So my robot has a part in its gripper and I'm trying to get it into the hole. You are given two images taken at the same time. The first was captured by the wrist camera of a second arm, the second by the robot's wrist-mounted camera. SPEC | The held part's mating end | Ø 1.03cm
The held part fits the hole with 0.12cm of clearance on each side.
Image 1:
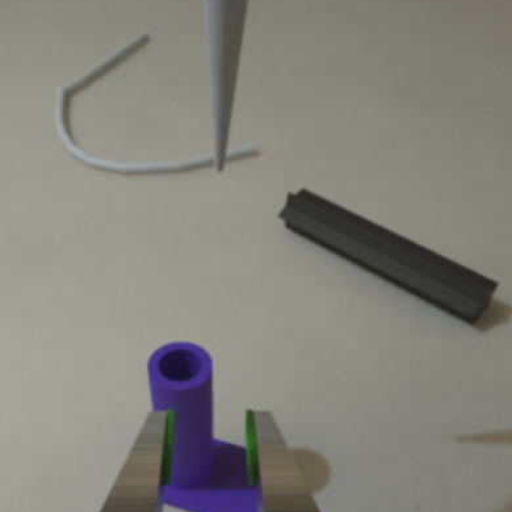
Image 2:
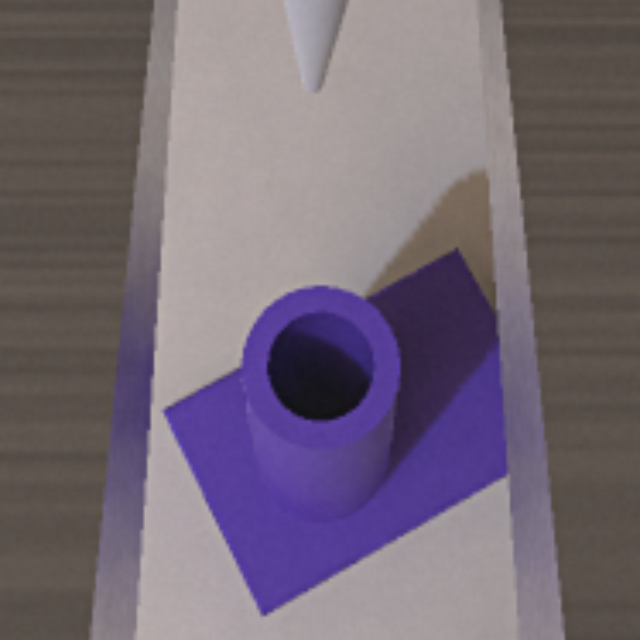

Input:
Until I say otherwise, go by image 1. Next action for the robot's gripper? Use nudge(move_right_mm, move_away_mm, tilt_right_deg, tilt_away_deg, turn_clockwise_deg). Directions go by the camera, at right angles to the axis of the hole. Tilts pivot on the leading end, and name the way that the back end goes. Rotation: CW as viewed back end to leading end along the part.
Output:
nudge(-11.7, -10.5, -2, 0, 0)
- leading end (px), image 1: [219, 169]
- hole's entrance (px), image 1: [180, 365]
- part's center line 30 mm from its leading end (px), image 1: [224, 28]
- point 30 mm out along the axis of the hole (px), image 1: [174, 284]
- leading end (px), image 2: [312, 83]
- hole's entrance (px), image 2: [320, 366]
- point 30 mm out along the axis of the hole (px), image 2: [320, 303]
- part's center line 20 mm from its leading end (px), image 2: [315, 4]
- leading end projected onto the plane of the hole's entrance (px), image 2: [315, 235]
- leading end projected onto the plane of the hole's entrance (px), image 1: [218, 338]
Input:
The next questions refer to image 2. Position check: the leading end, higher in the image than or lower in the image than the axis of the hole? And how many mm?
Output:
higher, 15.8 mm
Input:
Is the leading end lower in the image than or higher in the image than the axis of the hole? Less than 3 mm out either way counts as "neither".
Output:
higher
